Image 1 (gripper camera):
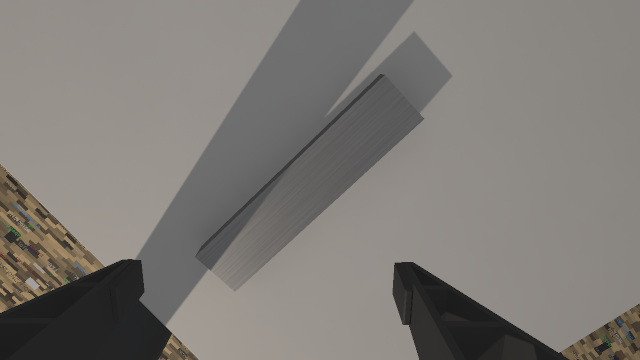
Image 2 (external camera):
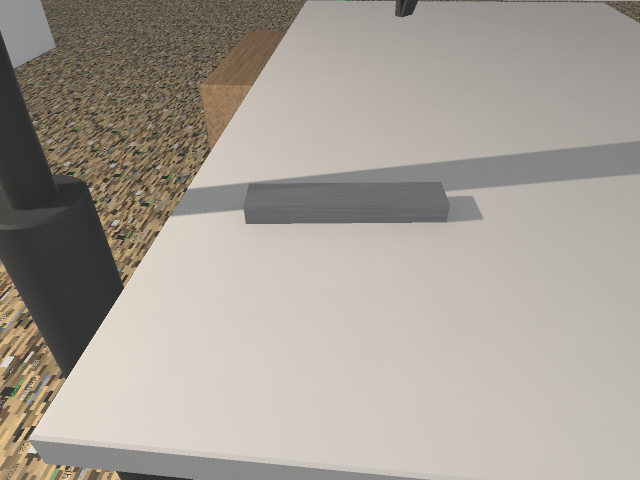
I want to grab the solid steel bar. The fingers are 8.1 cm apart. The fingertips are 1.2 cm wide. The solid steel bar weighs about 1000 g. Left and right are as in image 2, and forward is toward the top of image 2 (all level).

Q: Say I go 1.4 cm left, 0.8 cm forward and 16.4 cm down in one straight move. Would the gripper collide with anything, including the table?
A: Yes.
